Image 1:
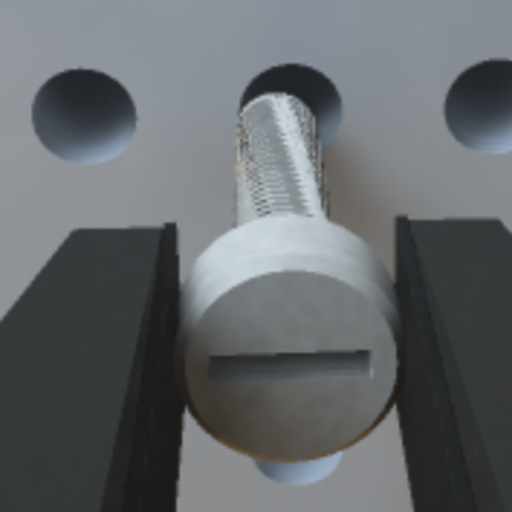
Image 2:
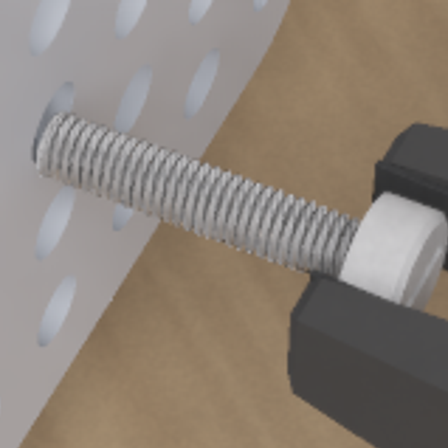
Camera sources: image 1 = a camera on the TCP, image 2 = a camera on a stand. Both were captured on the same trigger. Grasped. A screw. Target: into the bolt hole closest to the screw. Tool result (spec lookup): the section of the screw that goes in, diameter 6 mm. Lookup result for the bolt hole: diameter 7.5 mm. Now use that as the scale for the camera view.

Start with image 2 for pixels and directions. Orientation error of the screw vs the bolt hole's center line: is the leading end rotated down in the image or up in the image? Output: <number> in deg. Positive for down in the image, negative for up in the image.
3.0
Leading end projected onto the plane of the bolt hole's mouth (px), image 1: (276, 128)

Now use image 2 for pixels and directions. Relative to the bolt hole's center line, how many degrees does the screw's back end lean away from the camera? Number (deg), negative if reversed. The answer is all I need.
-3.9

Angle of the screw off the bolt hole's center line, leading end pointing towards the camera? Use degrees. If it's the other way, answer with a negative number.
-3.9
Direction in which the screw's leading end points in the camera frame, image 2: [-0.87, -0.38, 0.31]
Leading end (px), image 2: (51, 142)
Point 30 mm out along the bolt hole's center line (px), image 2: (372, 262)
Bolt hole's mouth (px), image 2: (53, 122)

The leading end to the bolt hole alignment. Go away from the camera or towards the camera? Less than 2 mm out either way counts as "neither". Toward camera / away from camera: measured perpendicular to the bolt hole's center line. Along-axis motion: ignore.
neither
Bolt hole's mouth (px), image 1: (291, 112)
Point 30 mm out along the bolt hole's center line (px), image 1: (304, 342)

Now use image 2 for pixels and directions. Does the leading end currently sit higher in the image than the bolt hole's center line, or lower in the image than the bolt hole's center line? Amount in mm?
1.6 mm lower

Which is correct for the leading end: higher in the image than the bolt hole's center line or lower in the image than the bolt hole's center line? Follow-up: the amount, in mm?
1.6 mm lower
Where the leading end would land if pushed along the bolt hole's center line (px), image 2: (47, 140)
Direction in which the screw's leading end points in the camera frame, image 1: [-0.06, -0.33, 0.94]
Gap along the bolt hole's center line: 0.4 mm
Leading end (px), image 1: (276, 130)
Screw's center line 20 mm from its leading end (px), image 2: (263, 221)
